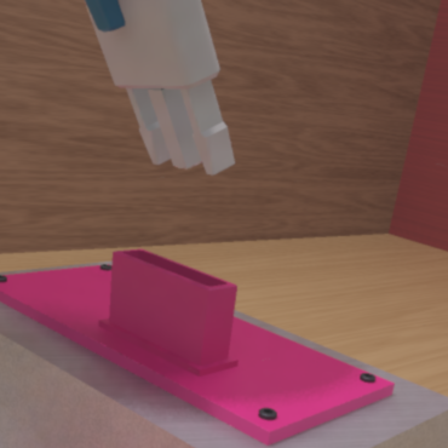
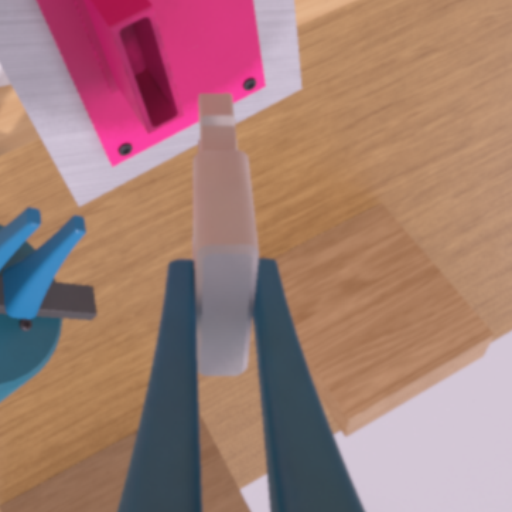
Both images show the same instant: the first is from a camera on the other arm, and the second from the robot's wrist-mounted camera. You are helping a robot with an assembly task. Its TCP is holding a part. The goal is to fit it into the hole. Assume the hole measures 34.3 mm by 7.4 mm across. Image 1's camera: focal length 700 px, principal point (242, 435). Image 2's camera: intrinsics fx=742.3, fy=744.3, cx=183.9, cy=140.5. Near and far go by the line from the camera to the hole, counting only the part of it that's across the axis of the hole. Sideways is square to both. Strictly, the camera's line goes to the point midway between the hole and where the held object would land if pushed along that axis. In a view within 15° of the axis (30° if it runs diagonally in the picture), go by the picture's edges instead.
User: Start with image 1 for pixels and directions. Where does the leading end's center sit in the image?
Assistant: (191, 163)
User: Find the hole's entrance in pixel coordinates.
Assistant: (172, 267)
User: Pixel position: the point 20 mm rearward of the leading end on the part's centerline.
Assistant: (163, 77)
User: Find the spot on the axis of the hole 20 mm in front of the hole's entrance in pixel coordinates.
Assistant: (180, 187)
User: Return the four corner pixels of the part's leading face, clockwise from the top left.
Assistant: (152, 163), (172, 153), (236, 163), (213, 175)
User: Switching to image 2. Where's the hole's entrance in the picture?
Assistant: (151, 76)
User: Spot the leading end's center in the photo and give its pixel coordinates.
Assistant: (213, 149)
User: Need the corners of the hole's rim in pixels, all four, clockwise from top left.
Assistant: (117, 30), (148, 14), (179, 115), (152, 129)
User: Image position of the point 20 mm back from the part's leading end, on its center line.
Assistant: (218, 222)
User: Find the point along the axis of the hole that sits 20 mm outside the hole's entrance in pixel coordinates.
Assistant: (190, 133)
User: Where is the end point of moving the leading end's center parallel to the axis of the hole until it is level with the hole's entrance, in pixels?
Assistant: (160, 74)
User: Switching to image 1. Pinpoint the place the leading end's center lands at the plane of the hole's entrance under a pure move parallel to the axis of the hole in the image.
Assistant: (181, 267)
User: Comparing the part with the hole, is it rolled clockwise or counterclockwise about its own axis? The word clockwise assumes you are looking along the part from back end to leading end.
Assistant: clockwise
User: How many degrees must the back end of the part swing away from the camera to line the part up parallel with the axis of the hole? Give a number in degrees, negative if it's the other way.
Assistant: +10
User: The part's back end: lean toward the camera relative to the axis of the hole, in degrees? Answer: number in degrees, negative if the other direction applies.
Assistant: +10
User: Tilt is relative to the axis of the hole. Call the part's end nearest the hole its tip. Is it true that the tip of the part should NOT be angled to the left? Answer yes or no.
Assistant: no
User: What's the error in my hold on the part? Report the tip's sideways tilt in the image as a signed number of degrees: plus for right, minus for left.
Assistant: 24°
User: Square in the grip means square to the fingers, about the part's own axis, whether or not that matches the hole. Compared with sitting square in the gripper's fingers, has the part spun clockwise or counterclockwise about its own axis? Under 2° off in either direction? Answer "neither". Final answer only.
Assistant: neither
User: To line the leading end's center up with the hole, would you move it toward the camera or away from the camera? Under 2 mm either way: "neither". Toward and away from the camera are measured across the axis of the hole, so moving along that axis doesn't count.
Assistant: neither
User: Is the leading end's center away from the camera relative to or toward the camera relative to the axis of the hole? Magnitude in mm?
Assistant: 1 mm away
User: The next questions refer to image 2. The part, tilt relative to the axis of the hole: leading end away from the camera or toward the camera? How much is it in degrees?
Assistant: 16° away
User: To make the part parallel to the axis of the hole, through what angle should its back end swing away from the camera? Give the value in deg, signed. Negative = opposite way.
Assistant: +16
